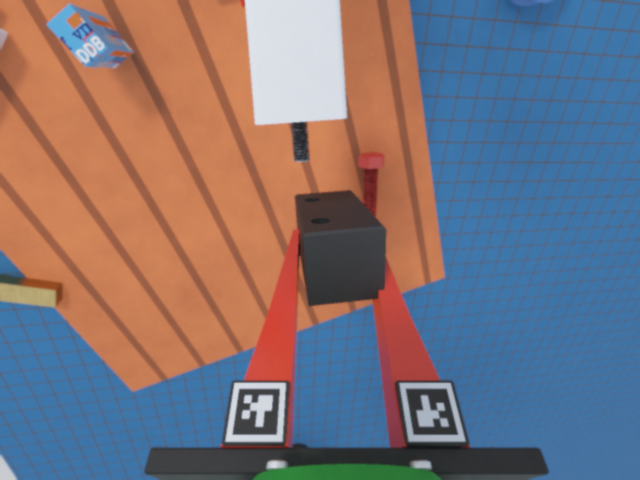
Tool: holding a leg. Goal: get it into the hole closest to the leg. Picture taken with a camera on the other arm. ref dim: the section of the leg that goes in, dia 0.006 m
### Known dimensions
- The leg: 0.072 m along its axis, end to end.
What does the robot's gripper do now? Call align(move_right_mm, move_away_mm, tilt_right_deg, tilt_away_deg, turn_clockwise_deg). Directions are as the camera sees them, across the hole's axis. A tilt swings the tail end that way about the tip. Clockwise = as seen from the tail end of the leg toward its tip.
align(5.3, 1.0, 0, 4, 0)
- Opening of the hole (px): (320, 220)
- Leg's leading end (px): (301, 160)
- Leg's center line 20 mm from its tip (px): (297, 95)
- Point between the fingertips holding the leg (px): (289, 0)
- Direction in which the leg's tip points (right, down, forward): [0.05, 0.89, 0.45]
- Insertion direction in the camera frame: [0.05, 0.92, 0.39]
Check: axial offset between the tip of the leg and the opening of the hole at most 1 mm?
No
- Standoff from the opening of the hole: 22.3 mm
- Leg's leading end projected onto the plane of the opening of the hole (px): (306, 222)
